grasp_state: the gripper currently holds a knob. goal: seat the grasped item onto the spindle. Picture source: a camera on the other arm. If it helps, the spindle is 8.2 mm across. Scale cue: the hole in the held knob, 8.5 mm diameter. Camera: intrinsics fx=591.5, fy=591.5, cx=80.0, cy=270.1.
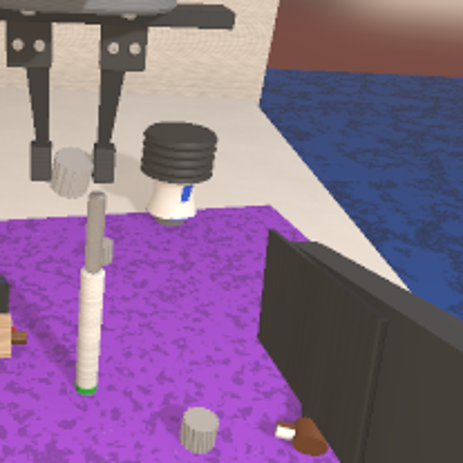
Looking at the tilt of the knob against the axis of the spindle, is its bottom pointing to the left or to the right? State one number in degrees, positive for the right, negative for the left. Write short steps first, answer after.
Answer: Bottom at [67, 185]
10 mm back along its center line: [72, 167]
If it were straight, that would be at [68, 164]
The difference has a component of 4.4 px to the right
At about 2.35 px/mm, that's 4.4 / 2.35 = 1.9 mm
Its back end leans asin(1.9 / 10) = 11° that way, so its bottom points to the left
Final answer: -11
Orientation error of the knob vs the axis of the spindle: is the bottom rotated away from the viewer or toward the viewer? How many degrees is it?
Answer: 16 degrees away
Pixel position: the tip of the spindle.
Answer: [97, 193]
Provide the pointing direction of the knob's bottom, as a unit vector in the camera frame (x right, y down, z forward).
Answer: [-0.22, 0.66, 0.72]
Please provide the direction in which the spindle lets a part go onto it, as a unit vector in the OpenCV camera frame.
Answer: [-0.04, 0.85, 0.52]
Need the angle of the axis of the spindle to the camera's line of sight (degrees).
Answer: 66
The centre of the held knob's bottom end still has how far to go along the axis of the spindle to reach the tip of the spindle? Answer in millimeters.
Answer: 3.0 mm
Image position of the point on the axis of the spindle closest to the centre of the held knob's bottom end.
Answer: [97, 187]
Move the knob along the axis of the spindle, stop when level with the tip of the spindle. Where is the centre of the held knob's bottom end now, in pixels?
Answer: [67, 192]
